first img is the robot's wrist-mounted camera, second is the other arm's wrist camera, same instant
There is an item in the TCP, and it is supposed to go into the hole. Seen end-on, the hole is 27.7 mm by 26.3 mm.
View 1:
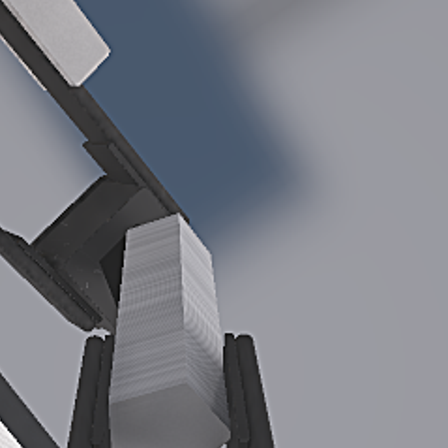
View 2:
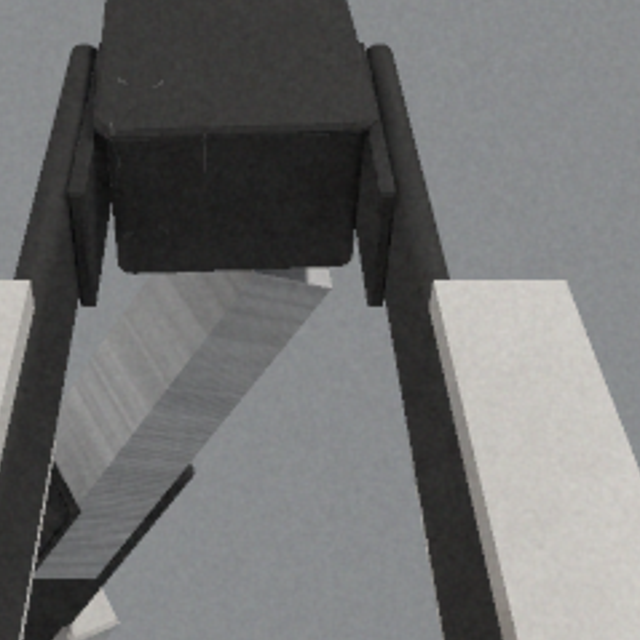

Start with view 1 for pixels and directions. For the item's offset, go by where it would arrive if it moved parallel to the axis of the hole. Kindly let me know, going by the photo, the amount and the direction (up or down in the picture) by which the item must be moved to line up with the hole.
Down, 7 mm

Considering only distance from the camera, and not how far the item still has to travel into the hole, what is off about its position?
It is too far from the camera

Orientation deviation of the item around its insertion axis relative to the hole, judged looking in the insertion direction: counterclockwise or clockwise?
clockwise

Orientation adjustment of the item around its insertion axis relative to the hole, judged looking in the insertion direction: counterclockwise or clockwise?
counterclockwise

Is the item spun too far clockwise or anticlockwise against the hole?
clockwise

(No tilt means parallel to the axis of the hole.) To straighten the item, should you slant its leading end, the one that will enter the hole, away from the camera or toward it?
toward

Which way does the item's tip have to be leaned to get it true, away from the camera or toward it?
Toward

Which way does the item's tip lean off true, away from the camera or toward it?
Away

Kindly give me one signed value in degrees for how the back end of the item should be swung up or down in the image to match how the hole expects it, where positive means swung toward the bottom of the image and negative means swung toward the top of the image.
-24°

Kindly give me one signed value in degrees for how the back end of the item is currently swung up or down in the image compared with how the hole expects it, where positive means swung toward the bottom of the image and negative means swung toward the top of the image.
+24°
